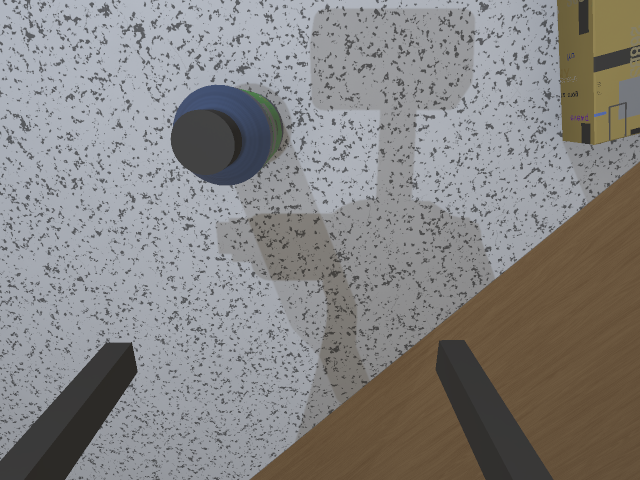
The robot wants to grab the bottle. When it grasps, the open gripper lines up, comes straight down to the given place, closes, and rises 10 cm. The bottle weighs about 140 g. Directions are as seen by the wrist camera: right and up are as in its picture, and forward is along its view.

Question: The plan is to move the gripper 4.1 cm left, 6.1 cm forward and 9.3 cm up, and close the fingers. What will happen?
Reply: It's held firmly, and lifts cleanly.
